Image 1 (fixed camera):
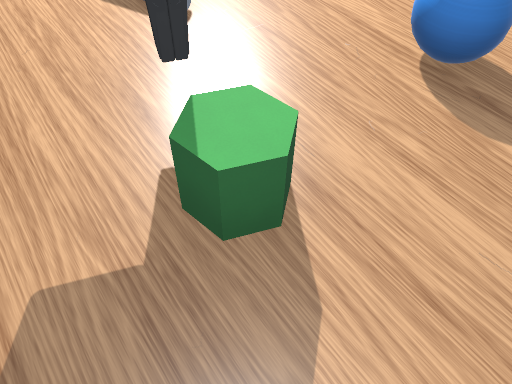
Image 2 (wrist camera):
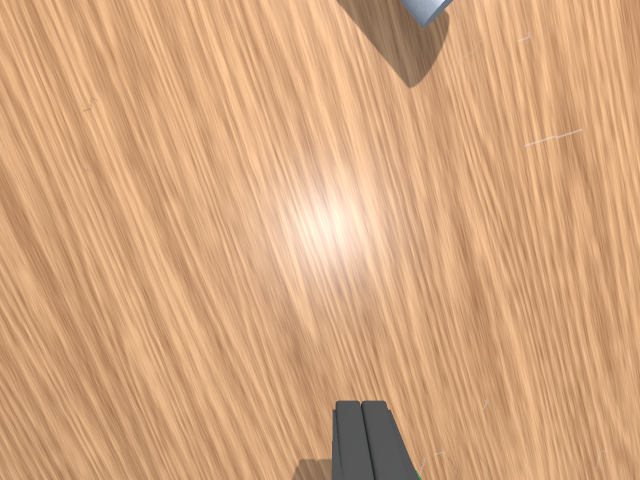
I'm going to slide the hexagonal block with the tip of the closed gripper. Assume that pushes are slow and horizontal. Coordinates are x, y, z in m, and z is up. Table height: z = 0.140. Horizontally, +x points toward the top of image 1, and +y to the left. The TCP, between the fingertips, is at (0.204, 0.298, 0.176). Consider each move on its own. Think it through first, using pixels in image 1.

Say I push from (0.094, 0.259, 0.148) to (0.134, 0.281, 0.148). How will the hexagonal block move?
Center of mass: (236, 162)
Path: (249, 279) to (198, 198)
Looking along the push, its line passes 0.019 m left of the center of mass.
Pushing on the left turns it clockwise.
Answer: It slides, and turns clockwise by about 30° (seen from above).

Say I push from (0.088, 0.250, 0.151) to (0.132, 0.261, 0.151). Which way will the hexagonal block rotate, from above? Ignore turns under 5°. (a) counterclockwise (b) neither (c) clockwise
Center of mass: (236, 162)
Path: (274, 289) to (245, 196)
Looking along the push, its line passes 0.001 m right of the center of mass.
That leaves almost no lever to turn it.
Answer: b

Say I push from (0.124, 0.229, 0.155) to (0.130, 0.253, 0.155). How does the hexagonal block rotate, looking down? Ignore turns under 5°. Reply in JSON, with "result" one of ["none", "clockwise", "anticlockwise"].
Center of mass: (236, 162)
Path: (323, 206) to (265, 194)
Looking along the push, its line passes 0.009 m left of the center of mass.
Pushing on the left turns it clockwise.
Answer: {"result": "clockwise"}

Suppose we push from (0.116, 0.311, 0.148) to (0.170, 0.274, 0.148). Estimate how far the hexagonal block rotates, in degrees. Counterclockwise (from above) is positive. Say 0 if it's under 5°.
Center of mass: (236, 162)
Path: (123, 231) to (219, 142)
Looking along the push, its line passes 0.023 m left of the center of mass.
Pushing on the left turns it clockwise.
Answer: -60

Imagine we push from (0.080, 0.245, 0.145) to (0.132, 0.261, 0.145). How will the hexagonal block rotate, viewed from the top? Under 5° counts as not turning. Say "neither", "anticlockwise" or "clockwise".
Center of mass: (236, 162)
Path: (288, 318) to (245, 206)
The line of the push goes through the center of mass.
That leaves almost no lever to turn it.
Answer: neither
